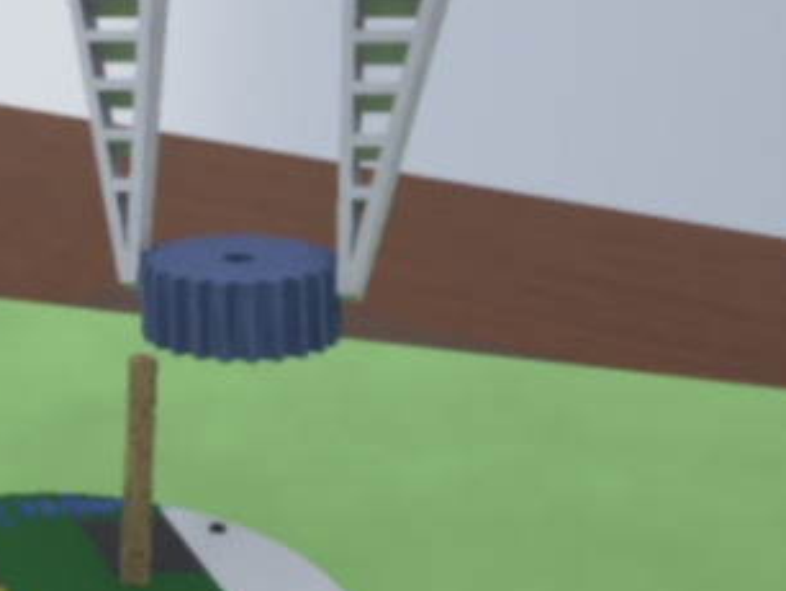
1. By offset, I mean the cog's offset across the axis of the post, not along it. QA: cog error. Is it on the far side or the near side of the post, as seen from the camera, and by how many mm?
Far side, 19 mm
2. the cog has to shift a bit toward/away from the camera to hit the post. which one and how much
toward, 19 mm
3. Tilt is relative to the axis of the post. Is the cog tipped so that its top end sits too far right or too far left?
left
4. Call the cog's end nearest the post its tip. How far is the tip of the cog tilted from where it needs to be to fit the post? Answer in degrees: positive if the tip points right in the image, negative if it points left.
+4°
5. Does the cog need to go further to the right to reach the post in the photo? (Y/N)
N
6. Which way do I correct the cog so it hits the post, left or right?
left
